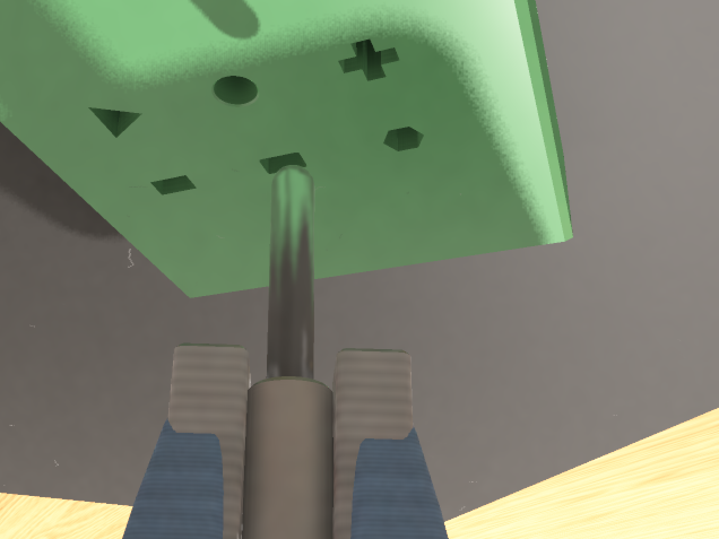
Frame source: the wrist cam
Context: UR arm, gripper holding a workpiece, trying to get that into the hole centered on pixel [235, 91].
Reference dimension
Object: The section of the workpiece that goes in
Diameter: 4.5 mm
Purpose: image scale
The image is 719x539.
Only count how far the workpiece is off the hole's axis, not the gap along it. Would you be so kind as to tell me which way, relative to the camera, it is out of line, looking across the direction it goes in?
Toward the camera

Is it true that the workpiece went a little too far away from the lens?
No

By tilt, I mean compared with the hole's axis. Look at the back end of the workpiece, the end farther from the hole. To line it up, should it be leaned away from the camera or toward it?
Toward it

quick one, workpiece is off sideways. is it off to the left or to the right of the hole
to the right

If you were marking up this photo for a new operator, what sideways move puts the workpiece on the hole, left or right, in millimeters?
Left, 6.6 mm

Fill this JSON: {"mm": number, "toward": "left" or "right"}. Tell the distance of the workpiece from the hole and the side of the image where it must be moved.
{"mm": 6.6, "toward": "left"}
